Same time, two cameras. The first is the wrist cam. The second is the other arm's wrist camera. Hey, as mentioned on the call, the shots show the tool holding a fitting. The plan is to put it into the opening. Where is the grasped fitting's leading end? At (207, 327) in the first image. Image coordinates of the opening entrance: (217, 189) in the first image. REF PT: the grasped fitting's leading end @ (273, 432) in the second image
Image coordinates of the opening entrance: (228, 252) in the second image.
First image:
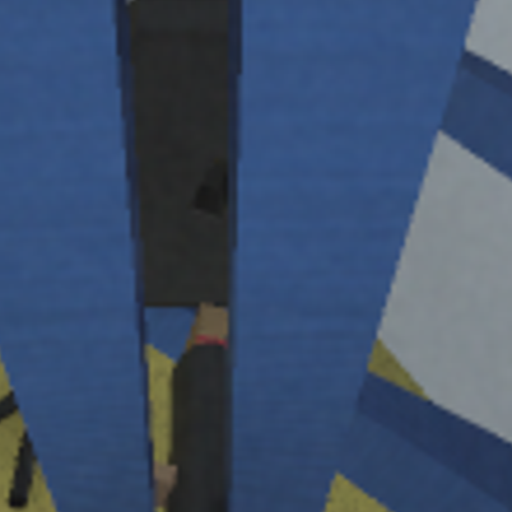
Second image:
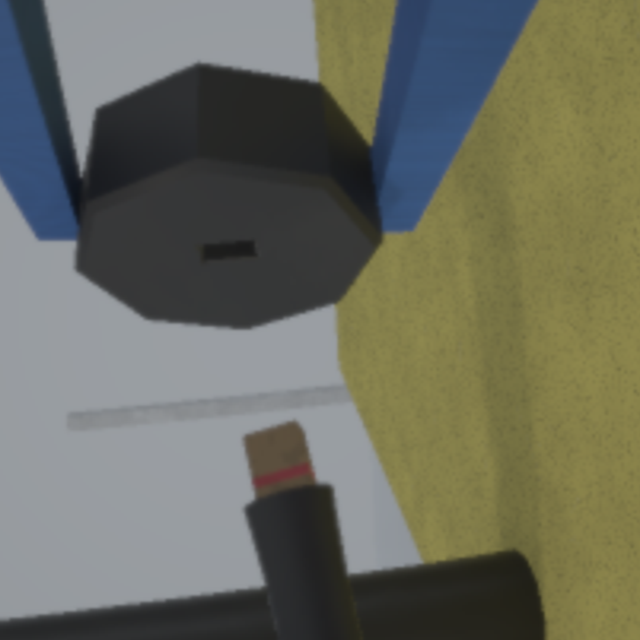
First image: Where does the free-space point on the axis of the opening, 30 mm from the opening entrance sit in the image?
(226, 317)
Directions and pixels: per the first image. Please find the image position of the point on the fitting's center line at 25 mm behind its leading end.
(196, 498)
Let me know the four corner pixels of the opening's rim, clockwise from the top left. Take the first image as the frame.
(214, 160), (244, 171), (220, 218), (190, 207)
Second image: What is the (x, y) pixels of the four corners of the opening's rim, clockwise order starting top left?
(197, 246), (253, 241), (257, 257), (203, 263)
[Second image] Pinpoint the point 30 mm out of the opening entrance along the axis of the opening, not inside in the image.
(232, 479)
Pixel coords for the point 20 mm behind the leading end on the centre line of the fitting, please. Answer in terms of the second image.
(311, 601)
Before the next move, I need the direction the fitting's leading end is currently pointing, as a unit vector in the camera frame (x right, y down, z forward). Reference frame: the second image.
[-0.20, -0.85, 0.49]
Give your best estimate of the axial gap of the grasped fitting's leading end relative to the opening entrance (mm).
24.7 mm
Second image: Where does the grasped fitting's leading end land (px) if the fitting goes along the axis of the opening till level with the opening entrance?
(265, 248)
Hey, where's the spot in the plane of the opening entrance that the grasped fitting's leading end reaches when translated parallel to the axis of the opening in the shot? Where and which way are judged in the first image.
(202, 221)
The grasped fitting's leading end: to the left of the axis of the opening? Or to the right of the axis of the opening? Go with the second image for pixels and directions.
right
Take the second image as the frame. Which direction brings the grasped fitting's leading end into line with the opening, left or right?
left
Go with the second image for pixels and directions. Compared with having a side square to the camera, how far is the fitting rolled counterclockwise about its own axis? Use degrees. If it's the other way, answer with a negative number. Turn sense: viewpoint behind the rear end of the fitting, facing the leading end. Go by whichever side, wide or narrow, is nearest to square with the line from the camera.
+11
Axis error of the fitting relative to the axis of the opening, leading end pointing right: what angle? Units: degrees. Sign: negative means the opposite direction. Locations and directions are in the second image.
-10
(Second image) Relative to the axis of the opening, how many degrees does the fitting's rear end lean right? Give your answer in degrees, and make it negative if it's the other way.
+10
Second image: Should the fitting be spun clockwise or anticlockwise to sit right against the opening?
clockwise
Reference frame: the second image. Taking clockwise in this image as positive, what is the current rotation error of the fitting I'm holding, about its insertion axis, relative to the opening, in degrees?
-9°
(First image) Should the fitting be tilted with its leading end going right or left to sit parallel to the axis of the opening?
left
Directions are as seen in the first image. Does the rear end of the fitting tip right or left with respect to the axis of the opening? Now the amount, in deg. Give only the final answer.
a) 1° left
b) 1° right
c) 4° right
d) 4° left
d
